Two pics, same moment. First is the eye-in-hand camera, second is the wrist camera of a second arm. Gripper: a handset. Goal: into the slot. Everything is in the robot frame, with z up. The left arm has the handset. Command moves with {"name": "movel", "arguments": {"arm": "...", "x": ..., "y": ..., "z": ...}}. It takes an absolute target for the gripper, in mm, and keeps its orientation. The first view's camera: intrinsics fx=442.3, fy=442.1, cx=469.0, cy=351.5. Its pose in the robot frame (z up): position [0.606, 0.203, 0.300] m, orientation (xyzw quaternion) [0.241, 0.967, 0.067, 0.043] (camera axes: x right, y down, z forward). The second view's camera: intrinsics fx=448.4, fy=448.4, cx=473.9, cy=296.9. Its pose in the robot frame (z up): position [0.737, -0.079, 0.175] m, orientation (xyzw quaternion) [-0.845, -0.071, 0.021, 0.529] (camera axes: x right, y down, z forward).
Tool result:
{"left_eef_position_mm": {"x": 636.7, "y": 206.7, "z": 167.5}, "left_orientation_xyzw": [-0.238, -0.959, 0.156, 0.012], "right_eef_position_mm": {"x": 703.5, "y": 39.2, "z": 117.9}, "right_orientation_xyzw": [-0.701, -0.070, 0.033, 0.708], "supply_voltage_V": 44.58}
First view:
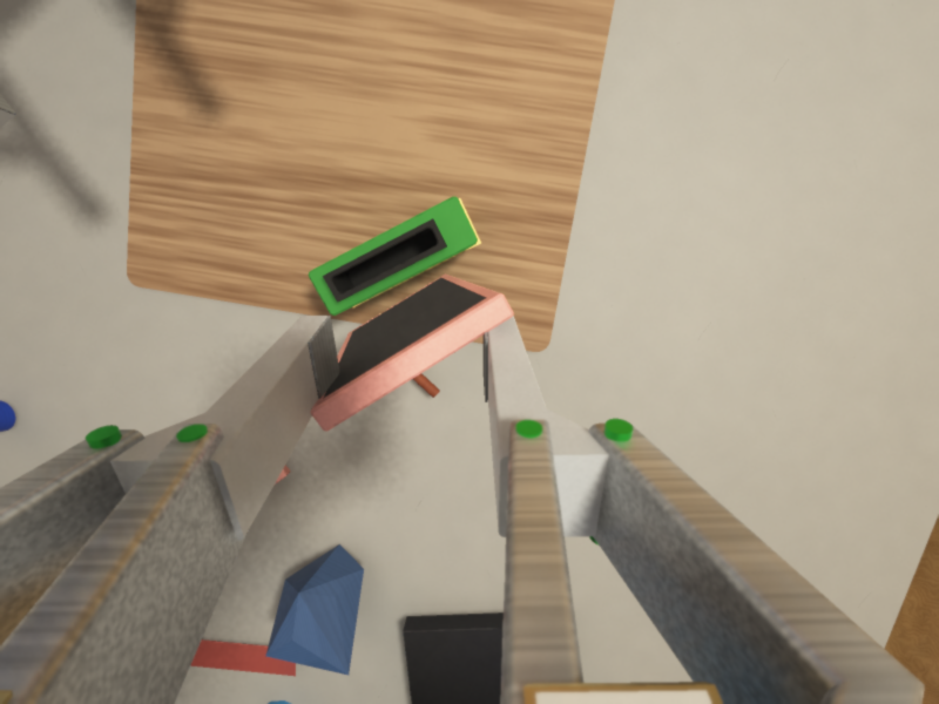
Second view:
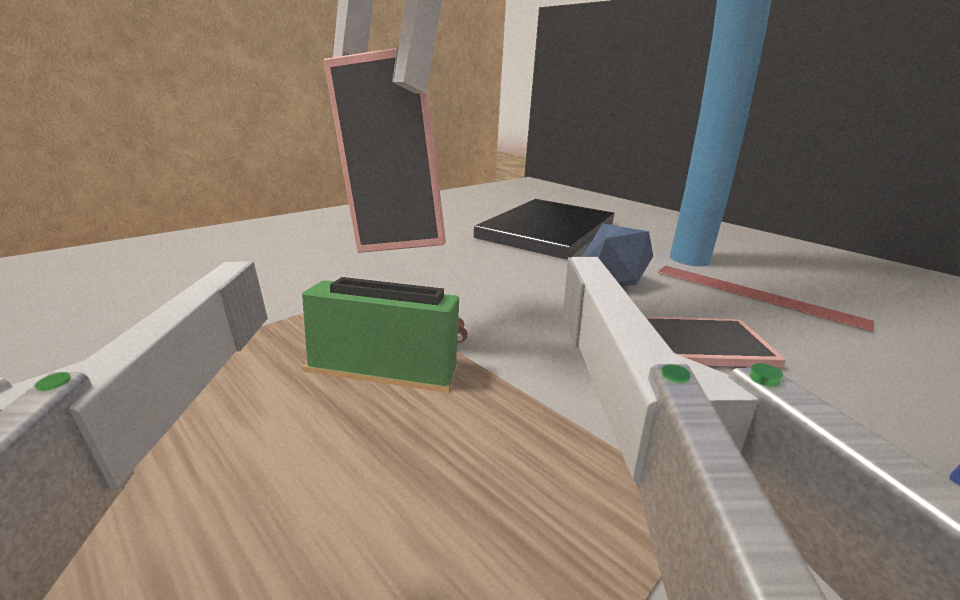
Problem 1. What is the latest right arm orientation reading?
[-0.701, -0.070, 0.033, 0.708]

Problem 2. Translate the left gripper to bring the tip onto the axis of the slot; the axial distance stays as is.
{"name": "movel", "arguments": {"arm": "left", "x": 635.4, "y": 181.2, "z": 170.3}}

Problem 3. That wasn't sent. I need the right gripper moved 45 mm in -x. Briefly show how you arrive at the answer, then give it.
Now at {"x": 703.5, "y": 39.2, "z": 117.9}
Move by {"x": -45.0, "y": 0.0, "z": 0.0}
x: 703.5 - 45.0 = 658.5
y: 39.2 + 0.0 = 39.2
z: 117.9 + 0.0 = 117.9
Answer: {"name": "movel", "arguments": {"arm": "right", "x": 658.5, "y": 39.2, "z": 117.9}}
